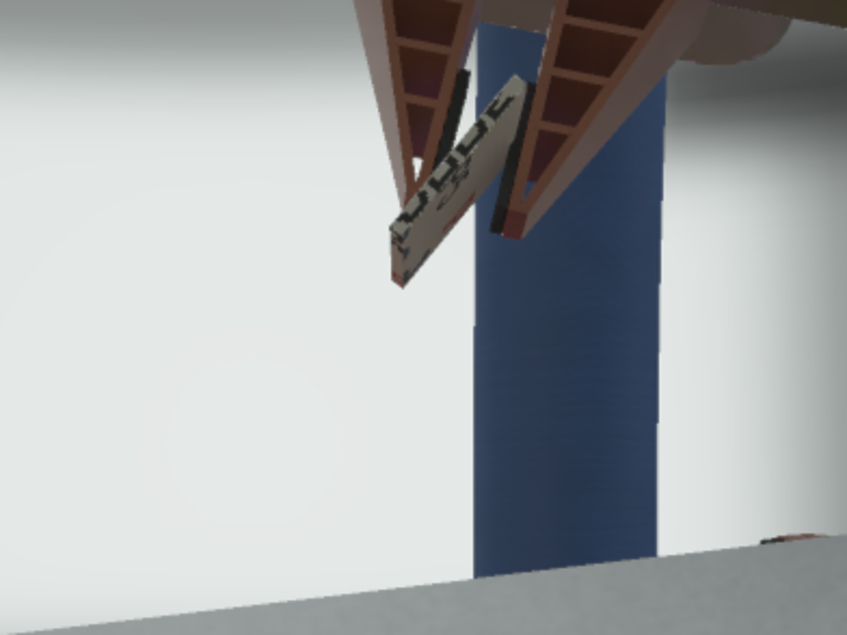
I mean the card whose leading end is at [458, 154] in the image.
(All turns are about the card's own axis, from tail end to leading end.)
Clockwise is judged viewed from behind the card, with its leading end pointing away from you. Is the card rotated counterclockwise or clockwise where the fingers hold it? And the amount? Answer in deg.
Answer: counterclockwise, 25.8°
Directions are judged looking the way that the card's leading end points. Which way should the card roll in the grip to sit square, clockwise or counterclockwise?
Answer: clockwise
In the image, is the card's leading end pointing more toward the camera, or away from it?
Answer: toward
